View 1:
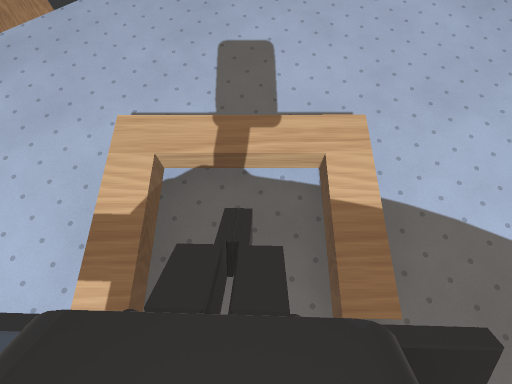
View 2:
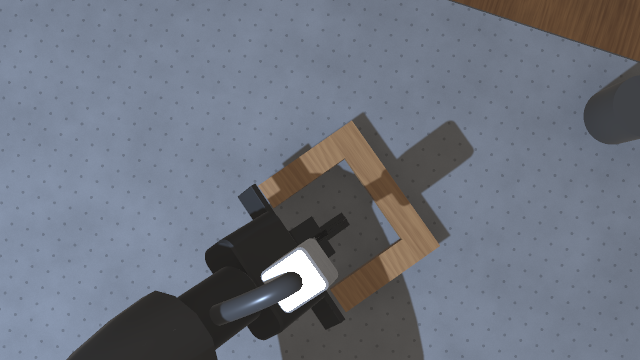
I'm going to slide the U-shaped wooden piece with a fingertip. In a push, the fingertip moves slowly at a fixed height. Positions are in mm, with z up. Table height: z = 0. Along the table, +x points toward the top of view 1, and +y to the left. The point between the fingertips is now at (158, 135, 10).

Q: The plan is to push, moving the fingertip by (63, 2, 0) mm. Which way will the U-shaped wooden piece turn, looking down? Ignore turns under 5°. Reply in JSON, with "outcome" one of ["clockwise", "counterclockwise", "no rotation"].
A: {"outcome": "no rotation"}

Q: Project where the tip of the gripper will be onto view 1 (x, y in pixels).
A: (238, 110)

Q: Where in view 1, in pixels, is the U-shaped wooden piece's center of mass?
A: (239, 186)
